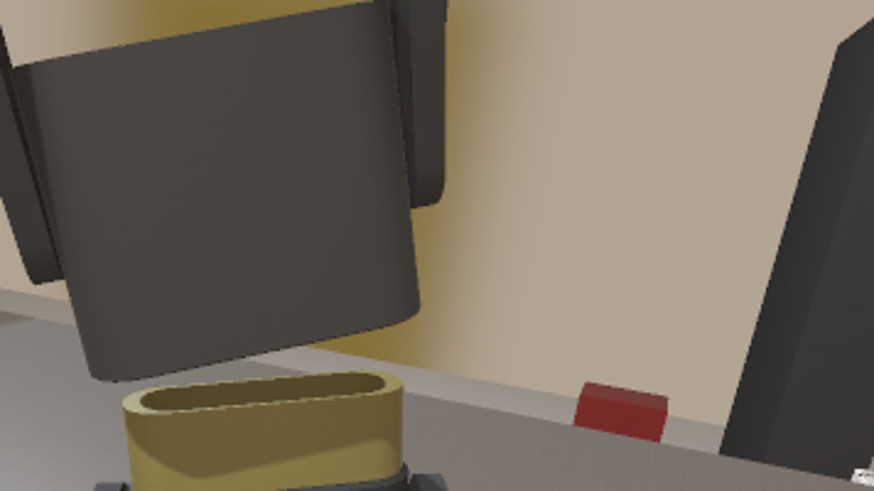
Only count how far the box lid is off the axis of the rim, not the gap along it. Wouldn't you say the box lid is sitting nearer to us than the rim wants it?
Yes
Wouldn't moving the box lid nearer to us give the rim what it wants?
No
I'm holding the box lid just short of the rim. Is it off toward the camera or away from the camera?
It's off toward the camera.
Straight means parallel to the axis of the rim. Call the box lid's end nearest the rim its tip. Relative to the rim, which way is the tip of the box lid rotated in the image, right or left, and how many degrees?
Right, 7 degrees
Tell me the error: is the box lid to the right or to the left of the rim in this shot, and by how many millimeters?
To the left, 0.7 millimeters
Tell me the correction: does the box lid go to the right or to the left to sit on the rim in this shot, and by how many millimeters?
To the right, 0.7 millimeters
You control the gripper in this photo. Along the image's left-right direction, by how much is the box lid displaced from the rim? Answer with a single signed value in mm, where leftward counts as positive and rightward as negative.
+0.7 mm
